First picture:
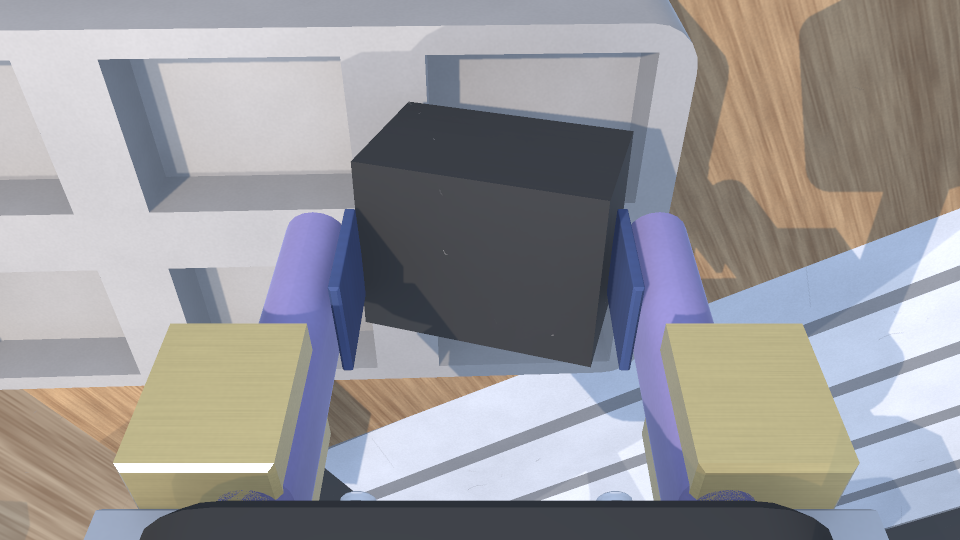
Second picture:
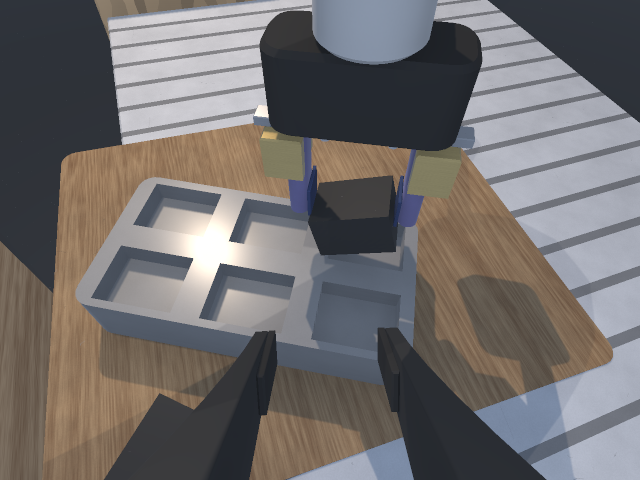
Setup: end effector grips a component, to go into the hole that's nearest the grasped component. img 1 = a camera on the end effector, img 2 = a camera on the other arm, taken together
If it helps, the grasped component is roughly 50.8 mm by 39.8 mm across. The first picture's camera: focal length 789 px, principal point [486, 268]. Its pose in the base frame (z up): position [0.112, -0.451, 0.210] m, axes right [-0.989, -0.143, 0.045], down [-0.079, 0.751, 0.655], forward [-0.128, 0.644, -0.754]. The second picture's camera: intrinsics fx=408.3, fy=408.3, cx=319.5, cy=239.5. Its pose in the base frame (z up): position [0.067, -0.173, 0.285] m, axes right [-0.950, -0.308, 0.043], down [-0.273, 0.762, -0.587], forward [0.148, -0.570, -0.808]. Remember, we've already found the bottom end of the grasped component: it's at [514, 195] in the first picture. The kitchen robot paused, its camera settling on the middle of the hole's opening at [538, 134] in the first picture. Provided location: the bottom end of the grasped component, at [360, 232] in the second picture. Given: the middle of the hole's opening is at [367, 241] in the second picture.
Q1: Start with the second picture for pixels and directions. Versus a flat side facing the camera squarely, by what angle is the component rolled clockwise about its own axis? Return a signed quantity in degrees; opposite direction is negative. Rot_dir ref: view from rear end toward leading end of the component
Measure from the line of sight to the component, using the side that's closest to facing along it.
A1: 17
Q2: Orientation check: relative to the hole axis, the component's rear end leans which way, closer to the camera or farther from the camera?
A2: Farther
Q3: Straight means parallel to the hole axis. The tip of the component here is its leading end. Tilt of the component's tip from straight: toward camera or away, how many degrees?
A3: Toward, 5°
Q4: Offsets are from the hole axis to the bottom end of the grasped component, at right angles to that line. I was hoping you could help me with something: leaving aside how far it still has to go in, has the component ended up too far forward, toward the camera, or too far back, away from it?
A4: forward
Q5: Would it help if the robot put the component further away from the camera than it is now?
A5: Yes
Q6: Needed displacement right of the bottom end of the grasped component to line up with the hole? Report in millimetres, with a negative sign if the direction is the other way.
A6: 6.4
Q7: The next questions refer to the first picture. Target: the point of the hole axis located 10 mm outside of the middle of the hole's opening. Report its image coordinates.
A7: [542, 157]
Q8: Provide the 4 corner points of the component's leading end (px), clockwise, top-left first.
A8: [408, 101], [633, 131], [613, 284], [415, 248]
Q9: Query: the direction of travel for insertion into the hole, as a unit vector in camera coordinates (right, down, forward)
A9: [-0.05, -0.66, 0.75]
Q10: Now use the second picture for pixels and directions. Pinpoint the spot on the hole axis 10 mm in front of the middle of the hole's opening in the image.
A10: [369, 232]
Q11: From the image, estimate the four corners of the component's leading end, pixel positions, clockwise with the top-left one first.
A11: [330, 215], [398, 210], [395, 252], [320, 255]
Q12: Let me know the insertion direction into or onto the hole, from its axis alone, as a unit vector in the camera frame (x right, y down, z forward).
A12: [-0.04, 0.59, 0.81]
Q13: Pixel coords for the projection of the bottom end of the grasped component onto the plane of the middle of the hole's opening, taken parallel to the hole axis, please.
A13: [357, 246]
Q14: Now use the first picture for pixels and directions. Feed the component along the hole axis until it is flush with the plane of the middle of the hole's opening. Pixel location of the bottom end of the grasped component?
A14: [509, 156]
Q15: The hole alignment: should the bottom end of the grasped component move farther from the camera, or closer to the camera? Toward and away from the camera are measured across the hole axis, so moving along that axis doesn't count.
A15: Closer
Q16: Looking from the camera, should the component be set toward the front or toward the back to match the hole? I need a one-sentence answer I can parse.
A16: It should be set toward the front.
